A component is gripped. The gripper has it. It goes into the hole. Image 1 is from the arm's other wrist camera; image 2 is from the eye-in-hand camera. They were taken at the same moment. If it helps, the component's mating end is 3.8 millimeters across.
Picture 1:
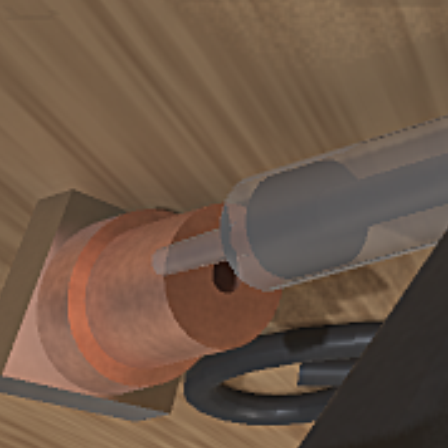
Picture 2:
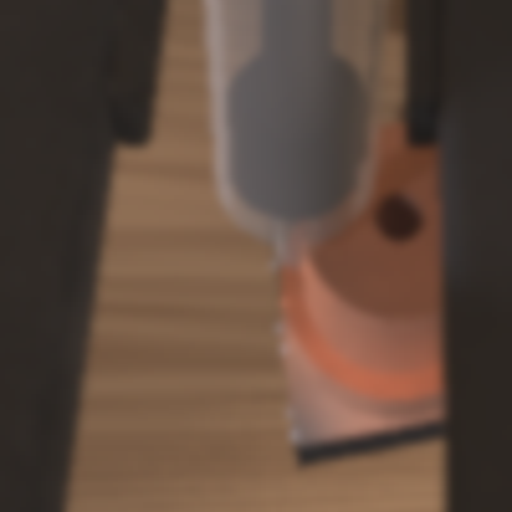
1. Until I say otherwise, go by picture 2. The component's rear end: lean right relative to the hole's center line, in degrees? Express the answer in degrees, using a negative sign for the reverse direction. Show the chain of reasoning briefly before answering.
Leading end at (295, 249)
30 mm back along its center line: (297, 56)
If it were straight, that would be at (285, 69)
The difference has a component of 11.3 px right
At about 14.07 px/mm, that's 11.3 / 14.07 = 0.8 mm
Its rear end leans asin(0.8 / 30) = 2° that way, so its leading end points left
Answer: 2
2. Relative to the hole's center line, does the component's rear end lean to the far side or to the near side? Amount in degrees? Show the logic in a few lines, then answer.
If it were straight, the component would be seen about 23° from end-on
It's seen about 25° from end-on
Its rear end leans 25 - 23 = 2° to the far side, so its leading end points to the near side
Answer: Far side, 2°
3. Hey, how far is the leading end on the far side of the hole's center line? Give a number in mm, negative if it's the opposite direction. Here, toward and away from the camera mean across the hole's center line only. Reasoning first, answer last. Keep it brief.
Picture 2: leading end at (295, 249), hole at (399, 217)
Picture 1: leading end at (163, 261), hole at (227, 274)
Let g be the gap along the axis, d the offset away from picture 2's camera, and s the offset to the right in picture 2
s ≈ -8.8 mm
In picture 2 it looks -3.0 mm out along the axis: 0.41 g + 0.91 d + 0.07 s = -3.0
In picture 1 it looks -5.8 mm out along the axis: 0.69 g + 0.45 d + 0.57 s = -5.8
Solving: g = 0.8 mm, d = -3.0 mm
Answer: -3.0
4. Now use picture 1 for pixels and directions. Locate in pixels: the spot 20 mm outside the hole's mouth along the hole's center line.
(364, 237)
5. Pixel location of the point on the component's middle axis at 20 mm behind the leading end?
(313, 217)
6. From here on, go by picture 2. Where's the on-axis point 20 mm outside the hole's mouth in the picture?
(404, 102)
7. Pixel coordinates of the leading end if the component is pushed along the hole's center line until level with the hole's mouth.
(295, 254)
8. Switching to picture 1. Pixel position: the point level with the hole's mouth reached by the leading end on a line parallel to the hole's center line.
(158, 263)
